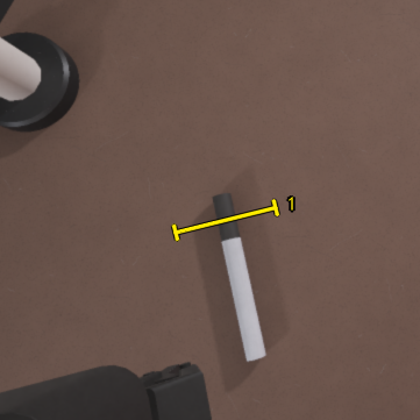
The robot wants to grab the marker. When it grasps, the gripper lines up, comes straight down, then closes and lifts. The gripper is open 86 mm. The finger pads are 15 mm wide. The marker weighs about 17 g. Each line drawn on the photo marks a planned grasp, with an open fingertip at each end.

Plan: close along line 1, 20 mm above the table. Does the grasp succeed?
No
